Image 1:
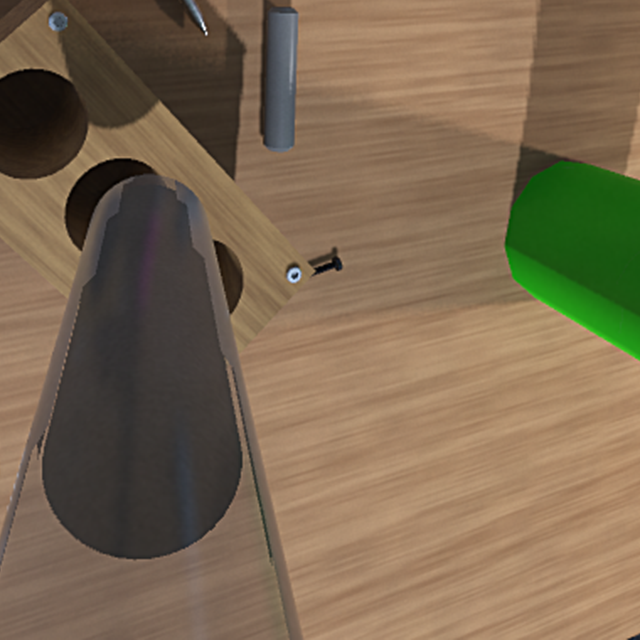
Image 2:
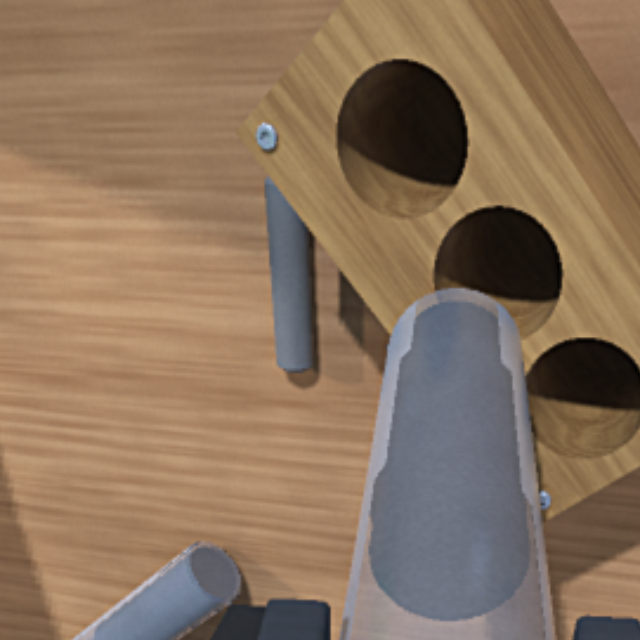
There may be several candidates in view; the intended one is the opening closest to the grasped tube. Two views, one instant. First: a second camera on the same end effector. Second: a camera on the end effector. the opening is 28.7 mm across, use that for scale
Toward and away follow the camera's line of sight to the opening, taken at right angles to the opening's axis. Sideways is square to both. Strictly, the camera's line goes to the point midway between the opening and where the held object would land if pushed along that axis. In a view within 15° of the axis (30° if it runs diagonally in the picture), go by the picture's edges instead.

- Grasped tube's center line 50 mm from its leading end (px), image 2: [451, 480]
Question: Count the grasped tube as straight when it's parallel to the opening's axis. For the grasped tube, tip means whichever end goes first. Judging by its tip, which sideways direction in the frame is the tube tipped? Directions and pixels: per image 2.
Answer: Left
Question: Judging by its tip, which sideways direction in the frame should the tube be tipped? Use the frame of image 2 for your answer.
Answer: Right
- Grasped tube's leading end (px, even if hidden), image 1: [149, 231]
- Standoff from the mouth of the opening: 31 mm
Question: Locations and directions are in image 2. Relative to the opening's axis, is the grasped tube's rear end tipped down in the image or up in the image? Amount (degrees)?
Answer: Down, 1°
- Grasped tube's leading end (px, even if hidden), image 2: [454, 355]
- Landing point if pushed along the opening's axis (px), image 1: [122, 187]
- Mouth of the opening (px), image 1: [118, 210]
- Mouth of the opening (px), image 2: [496, 278]
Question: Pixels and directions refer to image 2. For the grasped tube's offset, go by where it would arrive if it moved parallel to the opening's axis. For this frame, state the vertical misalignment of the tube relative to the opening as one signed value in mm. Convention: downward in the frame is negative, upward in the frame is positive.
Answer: -6 mm
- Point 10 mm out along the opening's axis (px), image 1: [126, 223]
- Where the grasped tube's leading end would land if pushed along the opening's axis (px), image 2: [490, 307]
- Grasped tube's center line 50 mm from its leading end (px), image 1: [146, 357]
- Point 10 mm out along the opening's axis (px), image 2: [486, 292]
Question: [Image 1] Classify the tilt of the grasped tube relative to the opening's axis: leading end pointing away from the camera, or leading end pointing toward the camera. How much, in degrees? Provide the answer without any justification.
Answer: Away, 8°
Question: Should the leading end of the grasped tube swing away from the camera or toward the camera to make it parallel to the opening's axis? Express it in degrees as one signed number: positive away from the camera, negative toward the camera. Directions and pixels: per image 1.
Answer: -8
